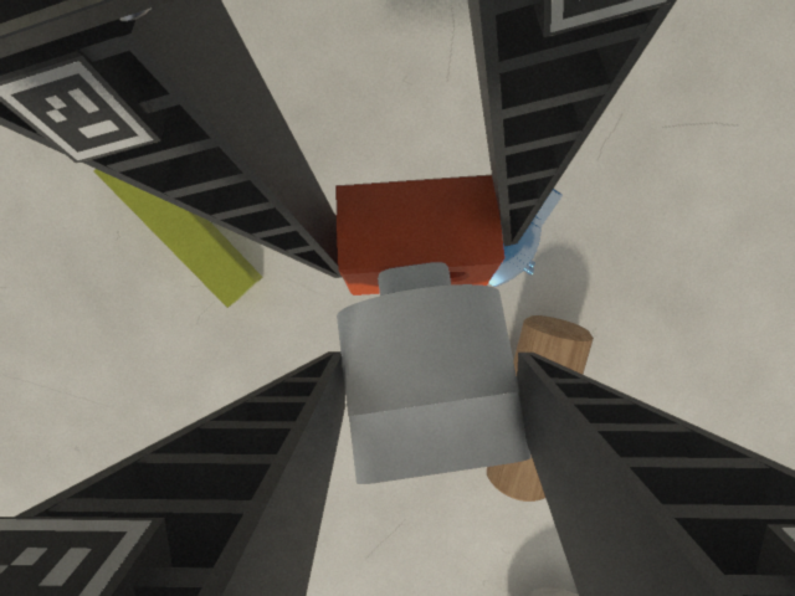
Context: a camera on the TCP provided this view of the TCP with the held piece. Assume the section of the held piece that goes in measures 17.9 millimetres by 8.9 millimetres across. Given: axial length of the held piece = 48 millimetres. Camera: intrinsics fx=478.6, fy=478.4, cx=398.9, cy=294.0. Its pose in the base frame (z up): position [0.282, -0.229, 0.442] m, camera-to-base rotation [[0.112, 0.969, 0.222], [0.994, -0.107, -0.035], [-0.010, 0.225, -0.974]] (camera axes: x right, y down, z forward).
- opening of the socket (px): (433, 278)
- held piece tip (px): (412, 270)
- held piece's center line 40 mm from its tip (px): (437, 434)
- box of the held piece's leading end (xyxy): [379, 262, 445, 277]
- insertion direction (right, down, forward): [-0.07, -0.97, 0.23]
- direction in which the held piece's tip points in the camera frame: [-0.14, -0.96, 0.23]
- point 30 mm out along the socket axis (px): (443, 388)
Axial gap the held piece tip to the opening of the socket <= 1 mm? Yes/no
yes
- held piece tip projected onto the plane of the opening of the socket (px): (412, 267)
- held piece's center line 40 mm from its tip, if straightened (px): (425, 435)
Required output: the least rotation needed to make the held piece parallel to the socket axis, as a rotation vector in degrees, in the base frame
[2, 0, -4]
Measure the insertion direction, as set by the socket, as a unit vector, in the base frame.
[-0.90, 0.03, -0.44]
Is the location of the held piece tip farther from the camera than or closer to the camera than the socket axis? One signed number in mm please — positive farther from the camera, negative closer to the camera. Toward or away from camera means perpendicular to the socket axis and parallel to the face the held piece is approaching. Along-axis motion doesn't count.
-12.6
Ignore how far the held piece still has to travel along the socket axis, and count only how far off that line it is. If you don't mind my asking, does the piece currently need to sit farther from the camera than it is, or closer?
farther
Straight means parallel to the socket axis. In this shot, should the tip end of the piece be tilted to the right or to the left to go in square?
It should be tilted to the right.
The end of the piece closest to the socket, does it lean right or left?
It leans left.
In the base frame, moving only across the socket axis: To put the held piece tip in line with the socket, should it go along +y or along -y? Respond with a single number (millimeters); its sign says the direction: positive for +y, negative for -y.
5.5
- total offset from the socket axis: 13.7 mm
